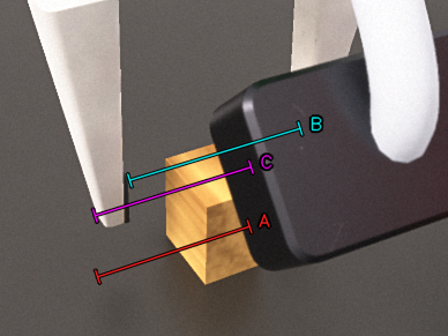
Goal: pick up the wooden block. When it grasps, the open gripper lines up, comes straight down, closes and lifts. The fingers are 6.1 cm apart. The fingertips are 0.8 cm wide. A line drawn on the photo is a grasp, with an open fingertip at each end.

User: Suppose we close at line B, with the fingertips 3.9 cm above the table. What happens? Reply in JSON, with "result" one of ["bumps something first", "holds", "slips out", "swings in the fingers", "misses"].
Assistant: {"result": "misses"}
